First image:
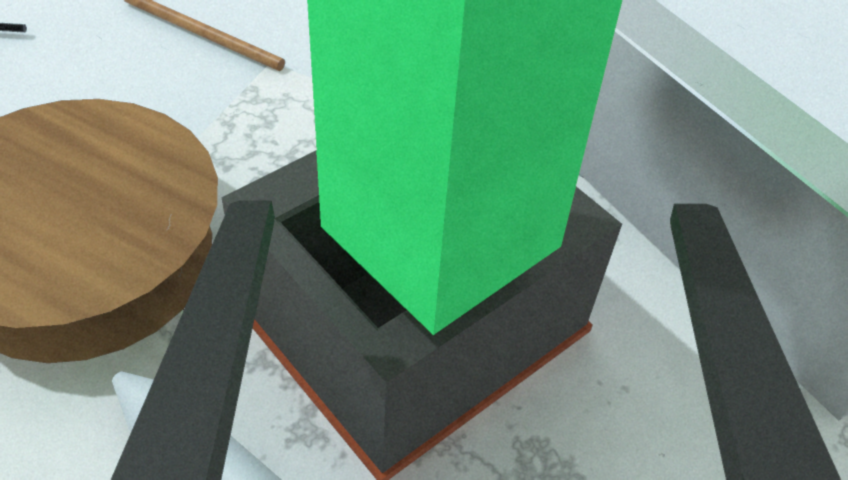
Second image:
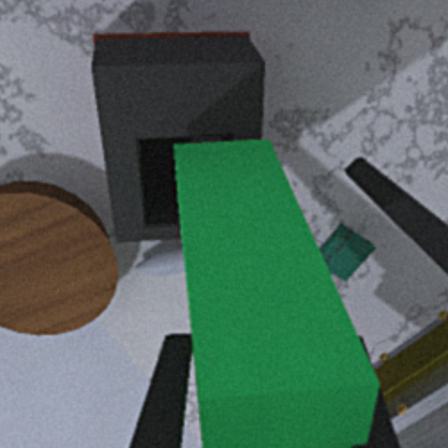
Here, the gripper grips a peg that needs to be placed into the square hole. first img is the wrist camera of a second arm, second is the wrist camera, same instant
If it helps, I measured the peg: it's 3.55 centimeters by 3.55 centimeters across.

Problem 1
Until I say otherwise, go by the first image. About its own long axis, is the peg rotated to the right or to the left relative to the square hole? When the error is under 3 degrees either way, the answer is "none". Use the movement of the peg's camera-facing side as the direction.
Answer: none
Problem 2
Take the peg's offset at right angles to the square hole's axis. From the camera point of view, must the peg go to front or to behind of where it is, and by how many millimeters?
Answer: To behind, 8 mm
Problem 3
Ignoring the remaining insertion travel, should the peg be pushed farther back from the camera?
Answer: Yes.
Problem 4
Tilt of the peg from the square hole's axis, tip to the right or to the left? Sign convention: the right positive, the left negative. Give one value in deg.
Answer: 1
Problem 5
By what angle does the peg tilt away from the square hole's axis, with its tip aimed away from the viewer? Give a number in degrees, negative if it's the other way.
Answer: -1
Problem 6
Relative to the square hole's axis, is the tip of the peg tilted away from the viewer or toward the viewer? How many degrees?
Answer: toward, 1 degree
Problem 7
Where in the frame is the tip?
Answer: x=440, y=236
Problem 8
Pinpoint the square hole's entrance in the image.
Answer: x=393, y=231
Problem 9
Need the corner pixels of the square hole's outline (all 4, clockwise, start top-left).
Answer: x=280, y=219, x=405, y=152, x=506, y=244, x=378, y=325
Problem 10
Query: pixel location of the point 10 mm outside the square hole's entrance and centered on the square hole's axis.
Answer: x=394, y=201
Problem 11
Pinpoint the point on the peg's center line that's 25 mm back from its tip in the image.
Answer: x=449, y=147
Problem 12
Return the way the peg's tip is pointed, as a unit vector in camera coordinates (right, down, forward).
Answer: [-0.05, 0.66, 0.75]
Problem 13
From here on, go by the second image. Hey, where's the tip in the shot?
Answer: x=223, y=187
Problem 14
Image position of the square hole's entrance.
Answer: x=187, y=183
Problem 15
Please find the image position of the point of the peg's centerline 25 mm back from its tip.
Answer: x=230, y=217
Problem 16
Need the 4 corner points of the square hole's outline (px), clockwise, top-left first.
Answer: x=137, y=140, x=232, y=136, x=231, y=221, x=146, y=226
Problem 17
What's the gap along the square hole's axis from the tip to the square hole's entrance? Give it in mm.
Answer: 10 mm
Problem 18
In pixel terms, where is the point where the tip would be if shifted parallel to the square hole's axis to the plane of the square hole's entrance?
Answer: x=220, y=177
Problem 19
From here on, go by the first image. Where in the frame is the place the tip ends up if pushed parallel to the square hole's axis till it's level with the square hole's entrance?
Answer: x=437, y=264
